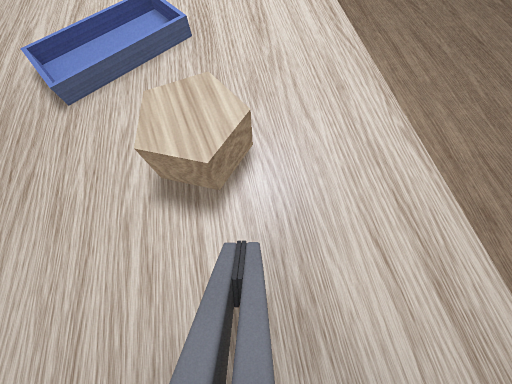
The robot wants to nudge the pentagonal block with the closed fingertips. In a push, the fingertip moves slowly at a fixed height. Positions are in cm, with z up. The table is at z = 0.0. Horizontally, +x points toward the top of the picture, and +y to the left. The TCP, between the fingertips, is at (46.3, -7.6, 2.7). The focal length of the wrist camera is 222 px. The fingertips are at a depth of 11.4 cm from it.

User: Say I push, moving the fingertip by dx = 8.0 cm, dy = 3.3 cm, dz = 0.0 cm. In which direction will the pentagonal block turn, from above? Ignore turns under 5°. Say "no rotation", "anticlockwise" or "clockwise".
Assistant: no rotation

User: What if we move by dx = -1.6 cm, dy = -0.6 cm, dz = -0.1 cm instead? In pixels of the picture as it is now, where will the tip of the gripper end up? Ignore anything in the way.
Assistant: (253, 288)

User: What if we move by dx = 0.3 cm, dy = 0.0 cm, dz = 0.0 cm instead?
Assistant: (242, 248)

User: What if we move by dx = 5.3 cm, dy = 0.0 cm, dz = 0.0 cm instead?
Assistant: (244, 163)

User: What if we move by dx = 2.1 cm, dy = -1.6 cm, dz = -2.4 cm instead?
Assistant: (271, 225)

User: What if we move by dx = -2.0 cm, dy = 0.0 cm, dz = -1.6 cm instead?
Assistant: (244, 295)

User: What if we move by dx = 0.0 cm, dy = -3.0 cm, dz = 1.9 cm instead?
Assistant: (308, 247)

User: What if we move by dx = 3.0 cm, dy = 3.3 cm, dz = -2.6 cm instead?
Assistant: (197, 214)
